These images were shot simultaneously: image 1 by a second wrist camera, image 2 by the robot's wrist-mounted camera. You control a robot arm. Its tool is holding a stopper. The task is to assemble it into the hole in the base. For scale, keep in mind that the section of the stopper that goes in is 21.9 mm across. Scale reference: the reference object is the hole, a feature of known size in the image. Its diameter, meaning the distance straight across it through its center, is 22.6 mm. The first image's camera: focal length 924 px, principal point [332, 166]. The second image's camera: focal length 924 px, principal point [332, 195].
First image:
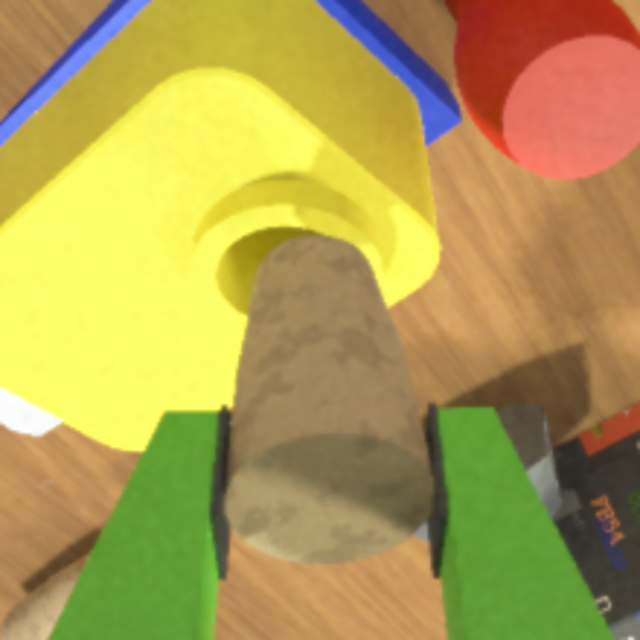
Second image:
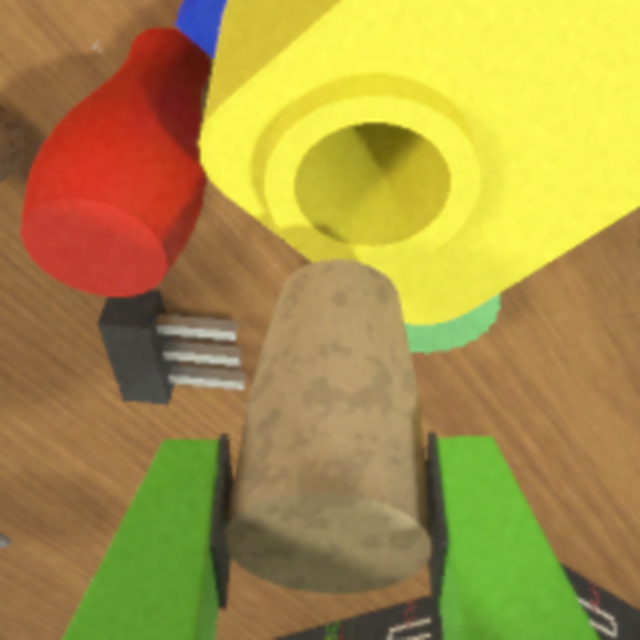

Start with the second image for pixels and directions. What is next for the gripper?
Tilt the stopper's rear end 3° to the right and 4° toward the viewer, pivoting on its tip. Shift the stopper 5.3 mm to the right and 10.9 mm toward the viewer. Then push it straight in.
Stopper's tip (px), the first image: [315, 281]
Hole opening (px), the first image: [286, 278]
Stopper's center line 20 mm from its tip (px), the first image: [323, 389]
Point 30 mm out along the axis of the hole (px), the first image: [279, 439]
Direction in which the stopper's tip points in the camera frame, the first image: [-0.06, -0.56, 0.82]
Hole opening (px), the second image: [372, 187]
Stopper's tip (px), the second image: [339, 301]
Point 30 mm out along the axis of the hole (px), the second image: [383, 344]
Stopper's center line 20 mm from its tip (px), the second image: [333, 422]
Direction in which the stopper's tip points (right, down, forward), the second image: [0.04, -0.67, 0.74]
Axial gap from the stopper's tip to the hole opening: 11.7 mm
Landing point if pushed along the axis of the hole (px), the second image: [338, 245]
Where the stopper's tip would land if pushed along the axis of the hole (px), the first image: [315, 226]
